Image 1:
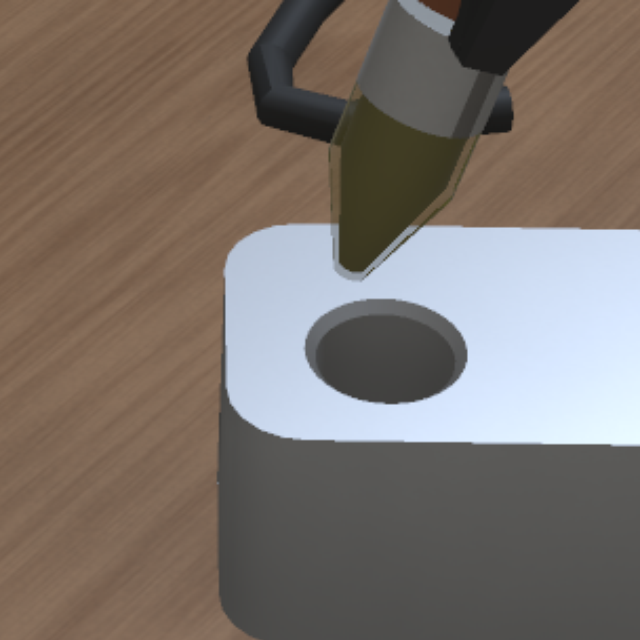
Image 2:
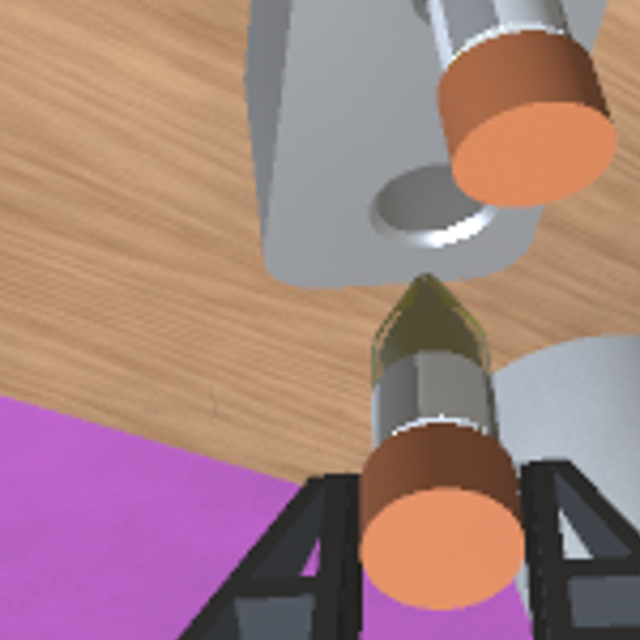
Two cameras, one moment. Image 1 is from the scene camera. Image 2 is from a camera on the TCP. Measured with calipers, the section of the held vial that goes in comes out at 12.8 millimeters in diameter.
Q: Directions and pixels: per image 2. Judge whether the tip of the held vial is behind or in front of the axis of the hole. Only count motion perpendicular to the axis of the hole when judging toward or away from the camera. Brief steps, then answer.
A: Image 2: tip at [426, 284], hole at [435, 205]
Image 1: tip at [348, 271], hole at [386, 350]
Let g be the gap along the axis, d the offset away from image 2's camera, and s the offset to the right in image 2
s ≈ -2.9 mm
In image 2 it looks 8.6 mm out along the axis: 0.81 g + 0.58 d + 0.01 s = 8.6
In image 1 it looks -4.2 mm across the axis (right is positive): -0.94 d + 0.34 s = -4.2
Solving: g = 8.2 mm, d = 3.4 mm
So: Behind

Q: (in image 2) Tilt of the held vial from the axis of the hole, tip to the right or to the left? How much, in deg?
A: Right, 4°

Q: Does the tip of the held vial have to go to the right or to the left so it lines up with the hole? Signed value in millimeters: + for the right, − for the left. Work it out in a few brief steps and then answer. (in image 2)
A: Tip at [426, 284], hole at [435, 205]
Gap along the axis ≈ 8.2 mm
Pushed straight in, it lands at [414, 227]
Its miss has a component of 24.8 px to the left
Scale that way ≈ 8.45 px/mm
Offset = 24.8 / 8.45 = 2.9 mm
So: 2.9

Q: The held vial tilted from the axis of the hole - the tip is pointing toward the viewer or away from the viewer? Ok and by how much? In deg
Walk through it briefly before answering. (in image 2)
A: If it were straight, the held vial would be seen about 57° from end-on
It's seen about 38° from end-on
Its tail end leans 57 - 38 = 19° toward the viewer, so its tip points away from the viewer
So: Away, 19°

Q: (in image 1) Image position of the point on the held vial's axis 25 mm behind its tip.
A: [442, 49]

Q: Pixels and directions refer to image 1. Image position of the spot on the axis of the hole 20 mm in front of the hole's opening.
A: [398, 187]

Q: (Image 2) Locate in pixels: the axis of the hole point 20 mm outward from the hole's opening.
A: [466, 354]

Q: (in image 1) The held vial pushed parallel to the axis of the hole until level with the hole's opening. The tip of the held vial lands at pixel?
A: [344, 336]
